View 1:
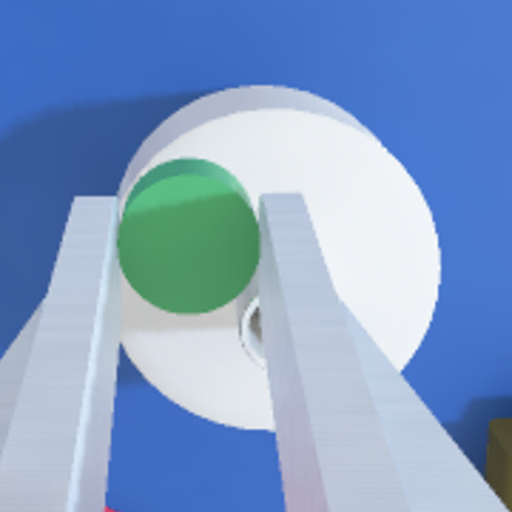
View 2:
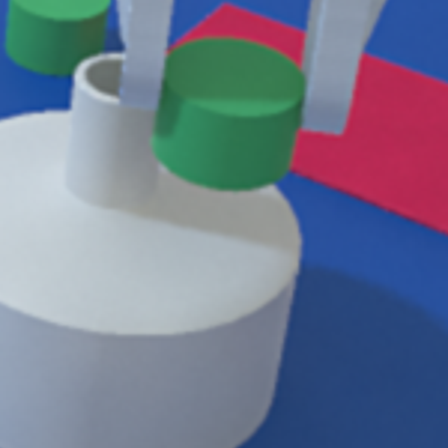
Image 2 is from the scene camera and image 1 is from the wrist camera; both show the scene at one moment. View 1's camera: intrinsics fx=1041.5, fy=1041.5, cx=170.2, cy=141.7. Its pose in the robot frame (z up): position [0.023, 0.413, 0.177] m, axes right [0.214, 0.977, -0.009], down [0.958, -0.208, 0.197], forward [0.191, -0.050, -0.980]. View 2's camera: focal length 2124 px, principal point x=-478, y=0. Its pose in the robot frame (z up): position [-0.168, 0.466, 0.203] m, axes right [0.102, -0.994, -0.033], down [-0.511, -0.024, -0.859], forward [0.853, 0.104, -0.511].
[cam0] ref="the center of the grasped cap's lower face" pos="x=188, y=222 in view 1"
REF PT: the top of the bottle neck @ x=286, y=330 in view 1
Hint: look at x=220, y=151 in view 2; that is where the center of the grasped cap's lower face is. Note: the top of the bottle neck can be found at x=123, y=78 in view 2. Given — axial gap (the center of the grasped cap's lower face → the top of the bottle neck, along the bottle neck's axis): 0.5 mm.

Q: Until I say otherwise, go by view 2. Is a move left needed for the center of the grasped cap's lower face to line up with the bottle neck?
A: Yes

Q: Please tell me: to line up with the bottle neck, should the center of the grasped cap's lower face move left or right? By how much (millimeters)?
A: Left, 13 mm

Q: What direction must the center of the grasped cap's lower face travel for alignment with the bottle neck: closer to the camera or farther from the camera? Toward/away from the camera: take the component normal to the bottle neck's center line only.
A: Farther

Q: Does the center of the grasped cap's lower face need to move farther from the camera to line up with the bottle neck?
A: Yes
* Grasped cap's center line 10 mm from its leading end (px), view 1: x=188, y=242
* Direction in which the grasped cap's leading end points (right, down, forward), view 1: [0.01, -0.16, 0.99]
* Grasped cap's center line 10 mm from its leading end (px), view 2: x=231, y=86
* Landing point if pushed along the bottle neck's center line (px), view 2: x=220, y=154
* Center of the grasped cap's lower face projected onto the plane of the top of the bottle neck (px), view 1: x=188, y=221
